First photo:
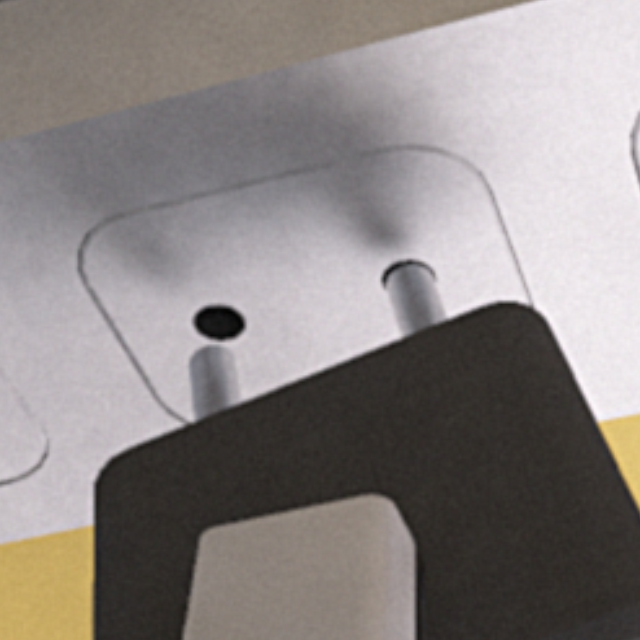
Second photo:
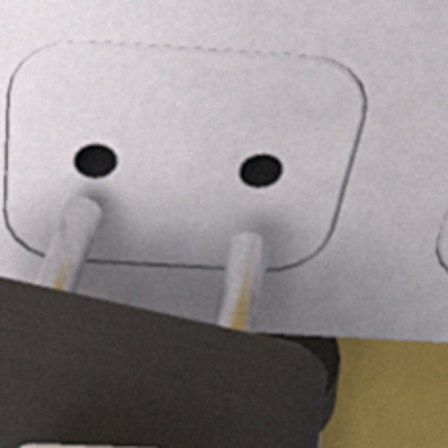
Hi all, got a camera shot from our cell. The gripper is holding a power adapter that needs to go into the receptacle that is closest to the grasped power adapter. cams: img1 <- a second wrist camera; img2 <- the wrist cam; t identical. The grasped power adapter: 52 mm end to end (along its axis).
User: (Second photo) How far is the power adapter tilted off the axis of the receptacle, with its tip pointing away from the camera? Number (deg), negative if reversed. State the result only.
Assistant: -5
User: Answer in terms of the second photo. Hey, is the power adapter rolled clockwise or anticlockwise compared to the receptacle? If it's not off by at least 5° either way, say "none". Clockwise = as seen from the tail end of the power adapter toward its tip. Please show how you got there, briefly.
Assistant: Across its tip, its midline runs from (66, 203) to (269, 246)
Matched to the receptacle, that would run from (66, 201) to (268, 247)
So it's rolled about 1° anticlockwise
So: none
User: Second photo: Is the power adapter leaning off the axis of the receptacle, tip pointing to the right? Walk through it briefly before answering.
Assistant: Tip at (166, 224)
20 mm back along its center line: (126, 370)
If it were straight, that would be at (176, 360)
The difference has a component of 50.9 px to the left
At about 10.16 px/mm, that's 50.9 / 10.16 = 5.0 mm
Its tail end leans asin(5.0 / 20) = 14° that way, so its tip points to the right
So: Yes
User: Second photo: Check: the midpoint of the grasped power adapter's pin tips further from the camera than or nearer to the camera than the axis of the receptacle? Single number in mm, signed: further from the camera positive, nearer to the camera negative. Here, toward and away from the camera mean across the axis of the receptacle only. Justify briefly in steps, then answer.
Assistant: The second photo: tip at (166, 224), receptacle at (178, 166)
The first photo: tip at (310, 321), receptacle at (312, 301)
Let g be the gap along the axis, d the offset away from the second photo's camera, and s the offset to the right in the second photo
s ≈ -1.9 mm
In the second photo it looks 6.3 mm out along the axis: 0.62 g + 0.78 d + 0.01 s = 6.3
In the first photo it looks 1.8 mm out along the axis: 0.71 g - 0.6 d + 0.38 s = 1.8
Solving: g = 6.2 mm, d = 3.2 mm
So: 3.2
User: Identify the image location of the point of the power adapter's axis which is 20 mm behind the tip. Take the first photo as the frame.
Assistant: (343, 464)
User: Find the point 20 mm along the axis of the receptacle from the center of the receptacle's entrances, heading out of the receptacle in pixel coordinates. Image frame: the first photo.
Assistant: (302, 471)
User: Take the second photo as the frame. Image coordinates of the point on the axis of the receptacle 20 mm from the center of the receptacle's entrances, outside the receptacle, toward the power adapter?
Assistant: (190, 290)
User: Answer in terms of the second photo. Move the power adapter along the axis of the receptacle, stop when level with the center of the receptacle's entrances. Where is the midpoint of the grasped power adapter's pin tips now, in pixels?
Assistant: (163, 188)
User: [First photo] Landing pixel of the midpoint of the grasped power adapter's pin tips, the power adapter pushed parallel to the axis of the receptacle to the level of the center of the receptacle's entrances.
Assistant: (313, 273)
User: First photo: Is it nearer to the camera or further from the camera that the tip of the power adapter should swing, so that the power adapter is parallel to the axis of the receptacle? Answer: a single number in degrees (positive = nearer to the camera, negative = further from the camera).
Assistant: 12
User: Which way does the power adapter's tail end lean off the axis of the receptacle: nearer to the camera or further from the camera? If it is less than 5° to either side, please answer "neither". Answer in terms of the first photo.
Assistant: Nearer
